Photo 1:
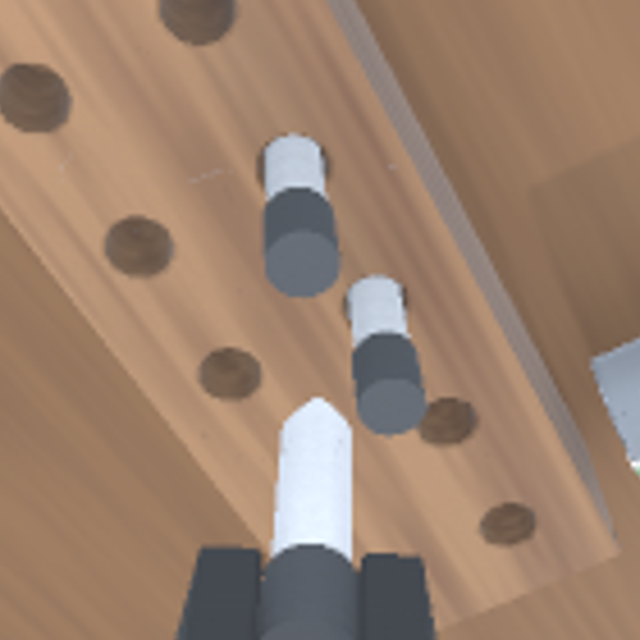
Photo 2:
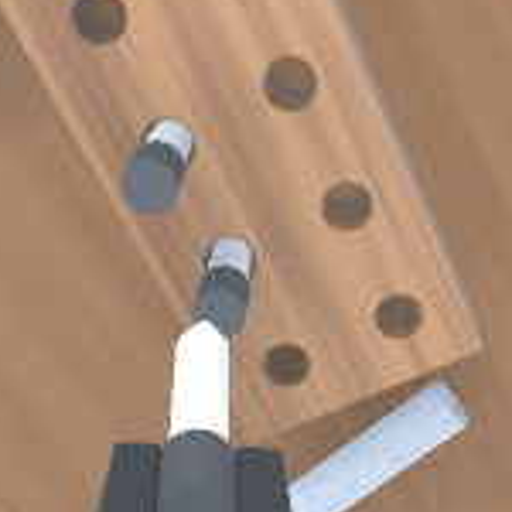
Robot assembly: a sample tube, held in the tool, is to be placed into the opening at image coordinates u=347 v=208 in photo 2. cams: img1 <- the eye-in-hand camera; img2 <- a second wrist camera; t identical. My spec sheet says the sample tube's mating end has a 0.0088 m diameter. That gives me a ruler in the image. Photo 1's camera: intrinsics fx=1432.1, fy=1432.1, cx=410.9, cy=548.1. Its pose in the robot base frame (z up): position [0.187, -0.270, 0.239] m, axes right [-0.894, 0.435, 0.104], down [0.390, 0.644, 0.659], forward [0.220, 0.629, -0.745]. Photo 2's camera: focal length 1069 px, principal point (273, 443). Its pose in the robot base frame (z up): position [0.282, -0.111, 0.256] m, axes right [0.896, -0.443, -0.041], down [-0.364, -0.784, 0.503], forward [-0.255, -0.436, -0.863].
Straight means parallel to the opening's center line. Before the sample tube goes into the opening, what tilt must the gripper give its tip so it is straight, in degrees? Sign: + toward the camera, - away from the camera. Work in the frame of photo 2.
-5°
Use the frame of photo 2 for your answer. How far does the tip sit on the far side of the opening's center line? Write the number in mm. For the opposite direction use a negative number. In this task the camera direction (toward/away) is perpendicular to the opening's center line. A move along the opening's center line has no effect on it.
7.0
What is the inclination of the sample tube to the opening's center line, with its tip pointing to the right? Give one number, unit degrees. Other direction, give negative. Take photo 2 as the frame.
-5
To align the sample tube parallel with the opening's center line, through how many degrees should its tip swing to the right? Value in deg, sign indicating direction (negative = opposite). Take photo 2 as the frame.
5
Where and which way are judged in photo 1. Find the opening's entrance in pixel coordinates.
(138, 249)
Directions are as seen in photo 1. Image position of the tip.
(318, 404)
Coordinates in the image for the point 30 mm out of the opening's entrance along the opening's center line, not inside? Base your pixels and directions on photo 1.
(130, 355)
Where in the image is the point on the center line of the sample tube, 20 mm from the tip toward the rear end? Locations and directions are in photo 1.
(314, 489)
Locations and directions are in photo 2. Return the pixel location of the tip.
(203, 326)
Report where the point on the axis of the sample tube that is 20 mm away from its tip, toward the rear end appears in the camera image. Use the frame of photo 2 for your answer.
(201, 389)
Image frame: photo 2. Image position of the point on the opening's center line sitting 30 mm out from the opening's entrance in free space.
(350, 258)
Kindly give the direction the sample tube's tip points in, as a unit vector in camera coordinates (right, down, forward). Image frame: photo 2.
[-0.03, -0.59, 0.81]
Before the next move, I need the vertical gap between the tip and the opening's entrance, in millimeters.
51.3
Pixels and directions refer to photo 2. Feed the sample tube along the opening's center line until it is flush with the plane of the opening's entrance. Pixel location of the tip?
(227, 228)
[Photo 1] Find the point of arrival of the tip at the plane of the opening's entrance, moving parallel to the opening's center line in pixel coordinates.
(300, 213)
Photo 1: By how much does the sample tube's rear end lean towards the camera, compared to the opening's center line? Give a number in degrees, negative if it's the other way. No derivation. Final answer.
5
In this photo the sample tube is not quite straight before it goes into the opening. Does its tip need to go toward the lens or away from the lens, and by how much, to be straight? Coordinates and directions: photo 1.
Toward the lens, 5°
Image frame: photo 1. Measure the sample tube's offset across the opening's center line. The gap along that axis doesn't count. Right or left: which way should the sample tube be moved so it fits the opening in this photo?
left
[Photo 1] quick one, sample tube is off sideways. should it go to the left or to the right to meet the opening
to the left
